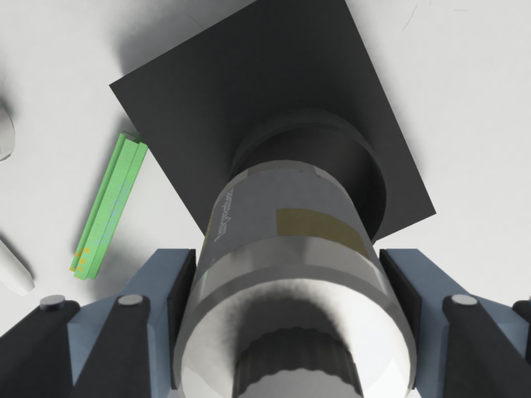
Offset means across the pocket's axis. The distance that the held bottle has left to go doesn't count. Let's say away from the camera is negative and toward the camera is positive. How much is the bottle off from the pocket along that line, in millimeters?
-2.3 mm

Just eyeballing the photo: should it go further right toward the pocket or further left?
It should go further right.

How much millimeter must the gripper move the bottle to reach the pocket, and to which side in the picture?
10.2 mm to the right

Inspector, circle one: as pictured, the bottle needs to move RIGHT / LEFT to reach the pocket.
Right
